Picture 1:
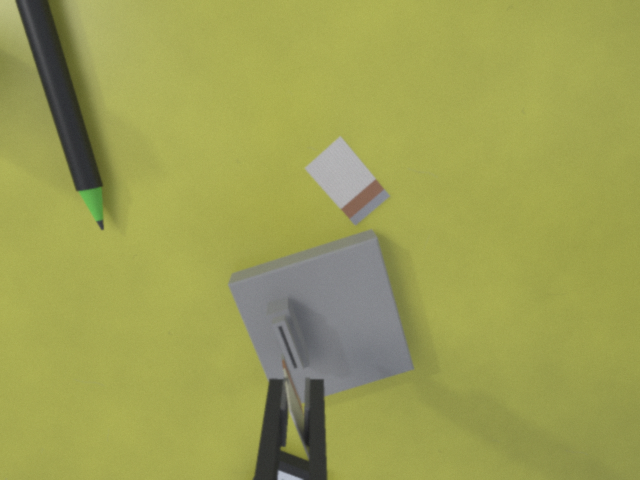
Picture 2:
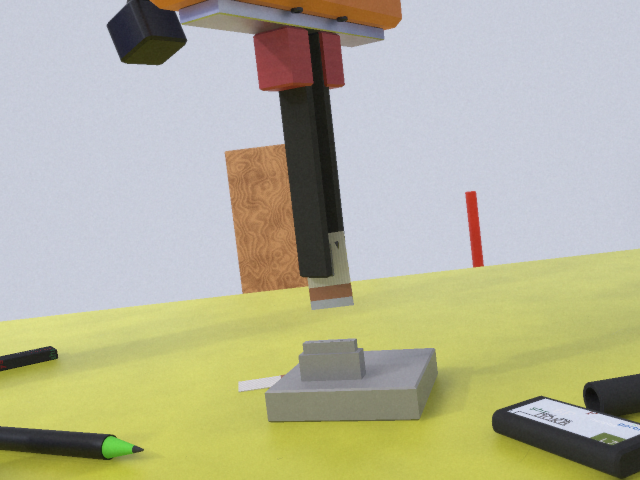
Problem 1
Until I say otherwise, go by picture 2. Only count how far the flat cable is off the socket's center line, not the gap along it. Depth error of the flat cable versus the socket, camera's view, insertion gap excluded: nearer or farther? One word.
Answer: nearer
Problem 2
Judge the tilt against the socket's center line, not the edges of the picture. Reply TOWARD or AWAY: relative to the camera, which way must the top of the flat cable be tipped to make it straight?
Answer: TOWARD
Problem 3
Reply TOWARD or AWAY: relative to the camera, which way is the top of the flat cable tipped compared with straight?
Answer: AWAY
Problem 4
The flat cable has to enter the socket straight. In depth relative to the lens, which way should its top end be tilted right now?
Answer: Toward the lens
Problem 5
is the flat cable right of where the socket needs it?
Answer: yes
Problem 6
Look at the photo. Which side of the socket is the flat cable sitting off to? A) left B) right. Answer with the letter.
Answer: B
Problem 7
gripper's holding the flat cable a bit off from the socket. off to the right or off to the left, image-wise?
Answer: to the right
